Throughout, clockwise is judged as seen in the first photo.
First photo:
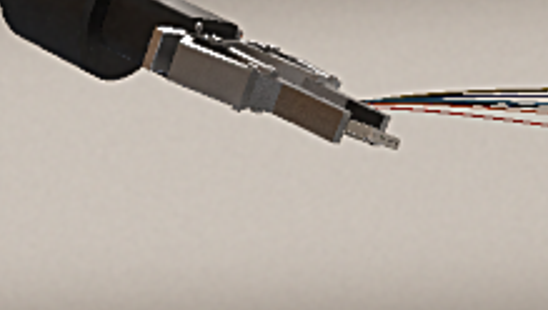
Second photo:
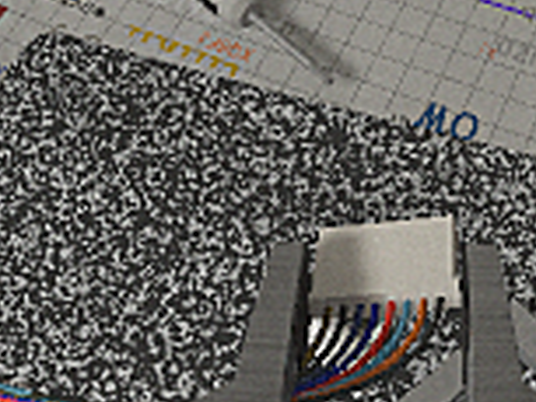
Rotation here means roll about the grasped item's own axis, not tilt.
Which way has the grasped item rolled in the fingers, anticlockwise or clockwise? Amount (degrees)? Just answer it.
Clockwise, 9 degrees
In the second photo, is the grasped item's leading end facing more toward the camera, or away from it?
Away
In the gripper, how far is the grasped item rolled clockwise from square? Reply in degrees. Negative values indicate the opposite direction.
9
